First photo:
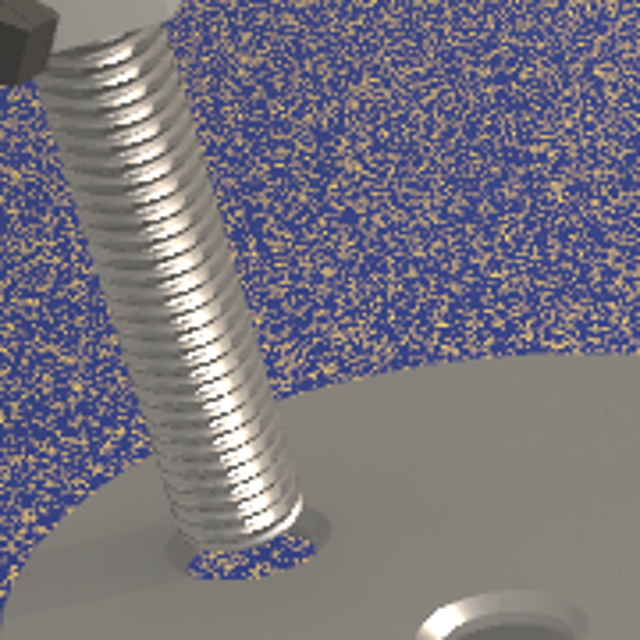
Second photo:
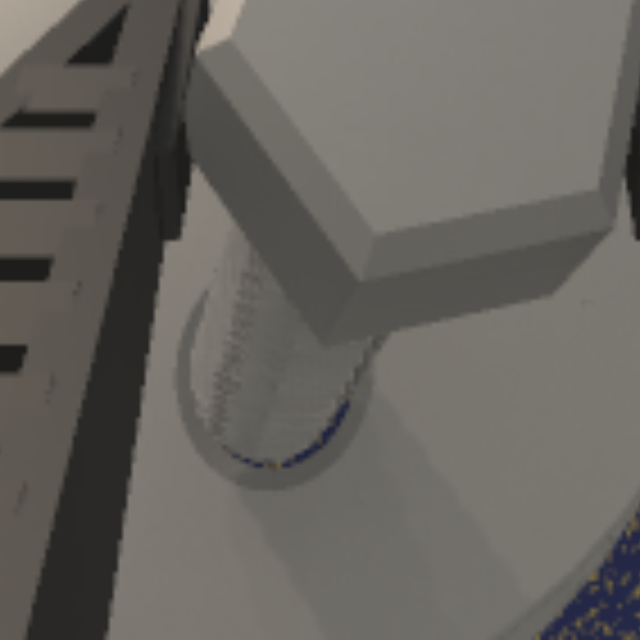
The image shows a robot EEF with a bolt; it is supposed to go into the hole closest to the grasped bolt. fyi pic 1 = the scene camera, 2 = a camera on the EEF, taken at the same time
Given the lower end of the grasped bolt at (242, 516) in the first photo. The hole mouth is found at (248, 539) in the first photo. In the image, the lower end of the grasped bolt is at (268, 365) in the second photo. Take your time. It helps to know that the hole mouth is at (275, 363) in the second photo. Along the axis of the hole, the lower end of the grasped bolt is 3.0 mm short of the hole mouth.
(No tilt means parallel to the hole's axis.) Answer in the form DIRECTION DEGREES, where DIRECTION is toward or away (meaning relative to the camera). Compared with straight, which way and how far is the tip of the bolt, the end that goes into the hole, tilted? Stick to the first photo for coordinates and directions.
away 8
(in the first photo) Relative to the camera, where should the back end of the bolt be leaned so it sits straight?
Away from the camera
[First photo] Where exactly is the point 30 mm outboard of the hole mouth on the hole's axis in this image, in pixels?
(216, 324)
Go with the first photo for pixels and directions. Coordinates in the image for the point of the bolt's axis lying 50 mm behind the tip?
(138, 179)
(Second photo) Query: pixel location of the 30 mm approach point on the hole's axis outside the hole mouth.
(255, 275)
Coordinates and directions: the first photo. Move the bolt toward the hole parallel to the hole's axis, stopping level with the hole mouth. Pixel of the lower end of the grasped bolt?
(245, 537)
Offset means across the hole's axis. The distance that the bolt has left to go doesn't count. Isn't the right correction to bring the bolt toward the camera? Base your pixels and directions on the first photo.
Yes
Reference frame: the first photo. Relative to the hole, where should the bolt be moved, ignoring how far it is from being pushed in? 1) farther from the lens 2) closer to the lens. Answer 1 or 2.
2
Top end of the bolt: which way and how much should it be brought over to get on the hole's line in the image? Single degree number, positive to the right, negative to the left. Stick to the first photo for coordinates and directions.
7°
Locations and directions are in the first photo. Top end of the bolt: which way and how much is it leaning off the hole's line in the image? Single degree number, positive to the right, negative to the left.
-7°
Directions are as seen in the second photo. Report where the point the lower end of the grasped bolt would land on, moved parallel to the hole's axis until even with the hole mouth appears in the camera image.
(270, 373)
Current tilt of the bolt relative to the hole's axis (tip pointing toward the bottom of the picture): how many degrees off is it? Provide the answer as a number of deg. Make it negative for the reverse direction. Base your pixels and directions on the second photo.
-1
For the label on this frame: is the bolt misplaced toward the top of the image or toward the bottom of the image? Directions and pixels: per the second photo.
Bottom
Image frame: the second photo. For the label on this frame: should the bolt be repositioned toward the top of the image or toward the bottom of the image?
Top
